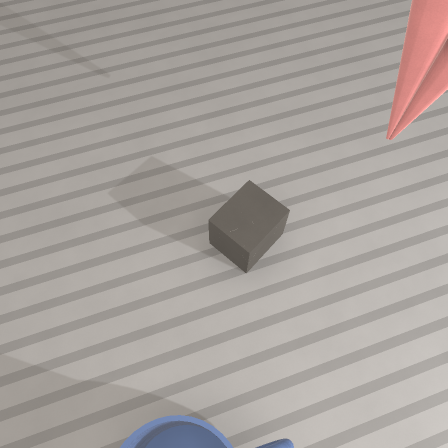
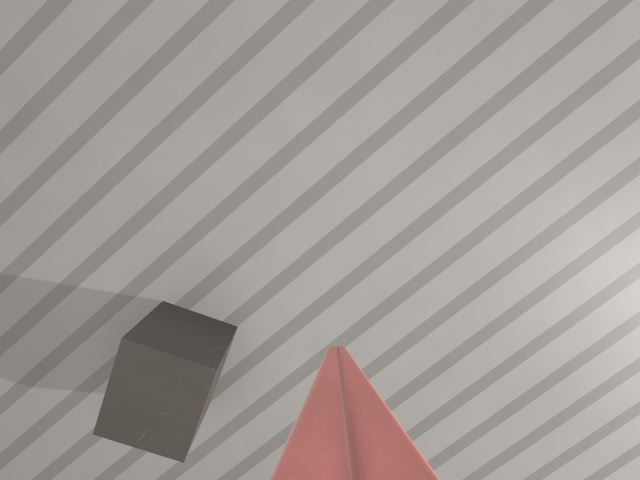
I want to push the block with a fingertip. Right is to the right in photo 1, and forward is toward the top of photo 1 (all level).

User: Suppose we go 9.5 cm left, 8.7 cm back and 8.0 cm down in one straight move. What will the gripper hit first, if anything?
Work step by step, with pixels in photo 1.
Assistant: Path of the gripper's tip: (389, 137) to (252, 289)
Height above the table: 11.3 cm to 3.4 cm
Nothing is in the way.
Answer: Nothing
